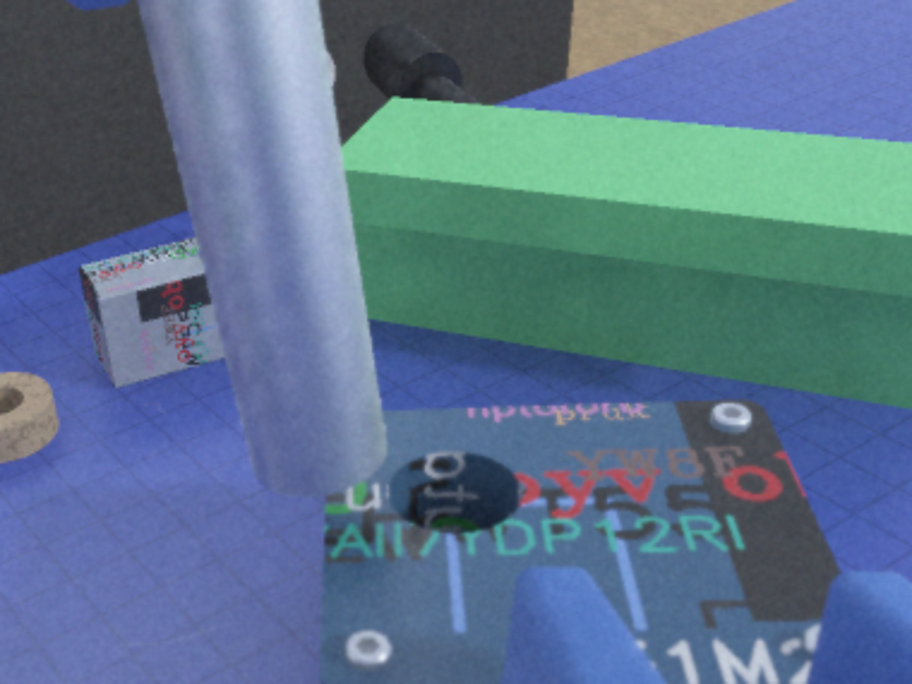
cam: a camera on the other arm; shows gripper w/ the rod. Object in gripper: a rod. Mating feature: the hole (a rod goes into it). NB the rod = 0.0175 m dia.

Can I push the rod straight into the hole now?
No. Tilt the rod's tail end 7° right, pivoting on its lower end. Shift the rod 17.5 mm right and 2.4 mm away from the camera. Then push it straight in.
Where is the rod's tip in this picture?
x=319, y=456
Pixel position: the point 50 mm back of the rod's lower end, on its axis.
x=239, y=56
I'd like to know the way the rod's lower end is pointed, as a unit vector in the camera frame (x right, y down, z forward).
[0.19, 0.76, 0.62]
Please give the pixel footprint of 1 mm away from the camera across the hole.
4.6
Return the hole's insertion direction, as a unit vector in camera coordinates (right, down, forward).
[0.08, 0.75, 0.65]
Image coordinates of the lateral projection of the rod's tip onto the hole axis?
x=456, y=442
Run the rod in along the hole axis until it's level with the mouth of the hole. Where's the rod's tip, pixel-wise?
x=322, y=504
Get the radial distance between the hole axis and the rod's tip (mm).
17.7 mm
